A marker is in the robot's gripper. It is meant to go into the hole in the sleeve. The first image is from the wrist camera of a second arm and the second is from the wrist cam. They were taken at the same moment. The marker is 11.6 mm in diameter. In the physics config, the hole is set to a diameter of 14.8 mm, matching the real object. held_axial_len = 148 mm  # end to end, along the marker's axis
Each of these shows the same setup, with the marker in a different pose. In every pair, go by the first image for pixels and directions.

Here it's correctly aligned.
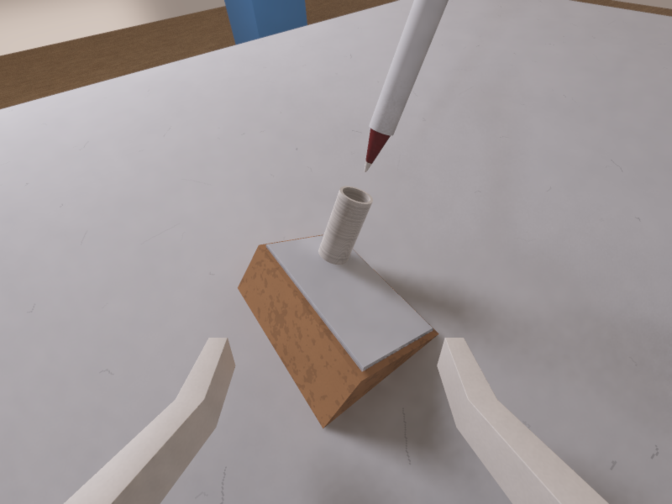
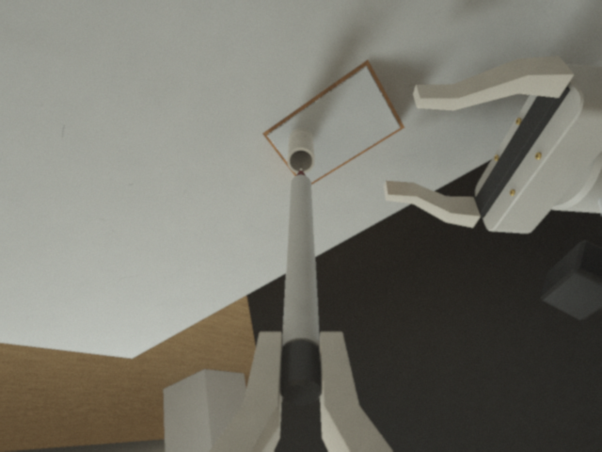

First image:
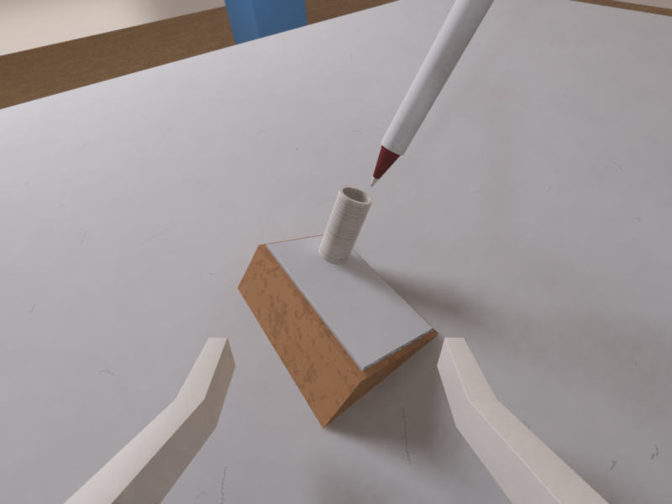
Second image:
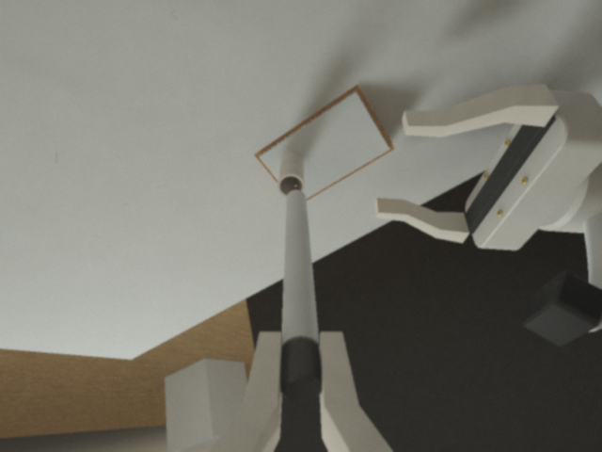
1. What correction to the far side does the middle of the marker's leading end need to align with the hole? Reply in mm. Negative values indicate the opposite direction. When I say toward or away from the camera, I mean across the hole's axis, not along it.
+2.0

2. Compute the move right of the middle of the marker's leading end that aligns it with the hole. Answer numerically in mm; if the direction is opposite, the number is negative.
-5.2

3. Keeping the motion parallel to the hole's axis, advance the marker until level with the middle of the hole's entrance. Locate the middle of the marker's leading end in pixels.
(365, 199)

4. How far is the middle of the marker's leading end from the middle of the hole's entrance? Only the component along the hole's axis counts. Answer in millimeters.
7.5 mm

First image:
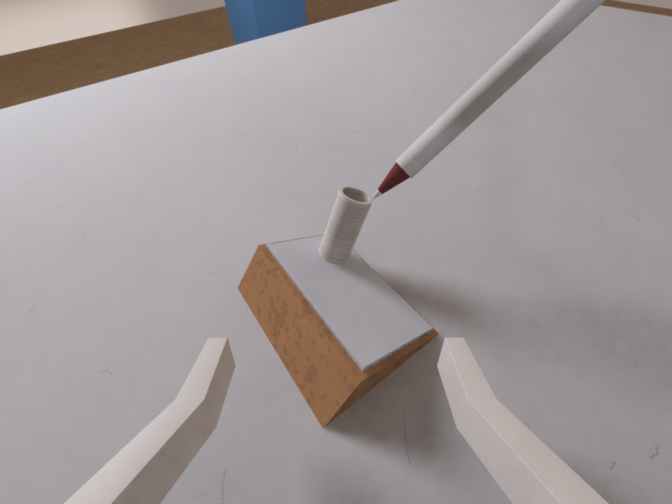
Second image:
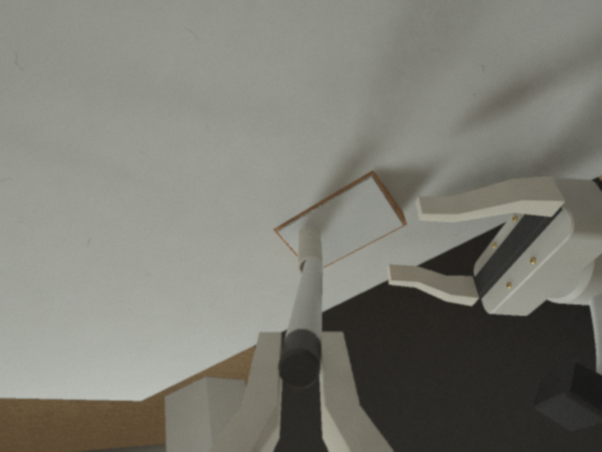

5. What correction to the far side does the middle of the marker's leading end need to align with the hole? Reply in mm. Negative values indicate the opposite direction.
+0.2

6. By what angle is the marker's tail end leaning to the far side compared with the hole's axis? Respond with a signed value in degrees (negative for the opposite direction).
+12

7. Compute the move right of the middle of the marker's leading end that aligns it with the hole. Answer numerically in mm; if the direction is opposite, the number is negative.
-8.2

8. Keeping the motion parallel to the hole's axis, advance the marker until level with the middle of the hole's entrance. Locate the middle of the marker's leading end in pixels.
(371, 200)

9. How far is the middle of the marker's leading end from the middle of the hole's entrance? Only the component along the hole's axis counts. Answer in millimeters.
1.3 mm
